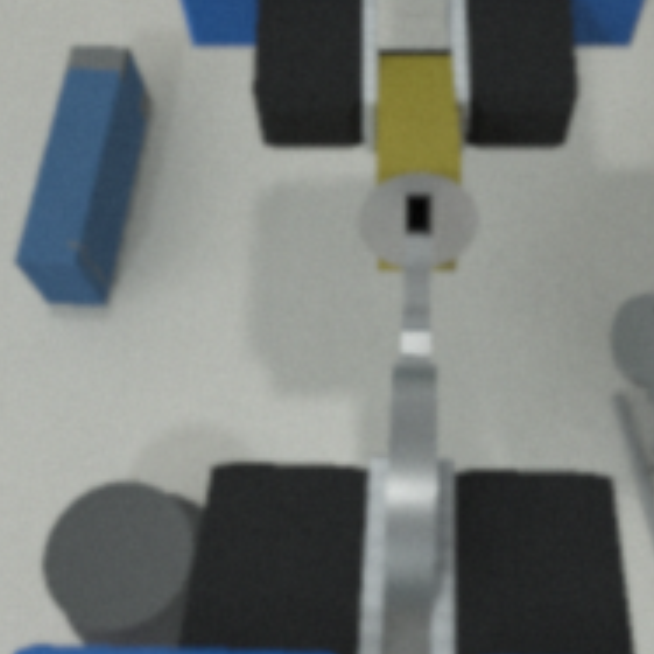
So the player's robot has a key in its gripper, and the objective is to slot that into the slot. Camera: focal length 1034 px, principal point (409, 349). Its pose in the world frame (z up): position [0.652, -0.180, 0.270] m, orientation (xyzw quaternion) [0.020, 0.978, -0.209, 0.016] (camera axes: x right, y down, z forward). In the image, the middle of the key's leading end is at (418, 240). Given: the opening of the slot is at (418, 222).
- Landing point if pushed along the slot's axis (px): (417, 213)

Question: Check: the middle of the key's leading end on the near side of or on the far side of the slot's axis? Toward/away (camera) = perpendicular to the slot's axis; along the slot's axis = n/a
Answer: Near side
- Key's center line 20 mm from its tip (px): (414, 379)
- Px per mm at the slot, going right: 8.7

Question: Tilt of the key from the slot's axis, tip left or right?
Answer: Right

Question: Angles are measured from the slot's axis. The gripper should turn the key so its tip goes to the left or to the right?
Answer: So the tip goes to the left.

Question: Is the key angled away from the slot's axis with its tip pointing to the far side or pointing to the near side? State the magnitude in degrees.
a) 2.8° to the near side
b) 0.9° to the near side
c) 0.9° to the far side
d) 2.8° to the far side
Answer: a

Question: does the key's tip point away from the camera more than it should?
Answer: no
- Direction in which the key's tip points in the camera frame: [0.03, -0.75, 0.66]

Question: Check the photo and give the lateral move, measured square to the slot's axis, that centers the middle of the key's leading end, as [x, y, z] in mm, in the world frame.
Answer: [0.0, 0.5, -1.3]

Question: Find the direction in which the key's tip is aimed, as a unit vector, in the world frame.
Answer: [-0.04, -0.95, -0.30]

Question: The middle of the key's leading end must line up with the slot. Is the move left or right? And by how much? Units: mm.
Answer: 0 mm

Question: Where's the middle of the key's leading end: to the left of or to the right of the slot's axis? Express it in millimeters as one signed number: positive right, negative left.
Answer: 0

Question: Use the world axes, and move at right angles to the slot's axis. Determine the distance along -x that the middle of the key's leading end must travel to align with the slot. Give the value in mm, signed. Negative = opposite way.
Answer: 0

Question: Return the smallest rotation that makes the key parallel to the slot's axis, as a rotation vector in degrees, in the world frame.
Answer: [3, -1, 2]
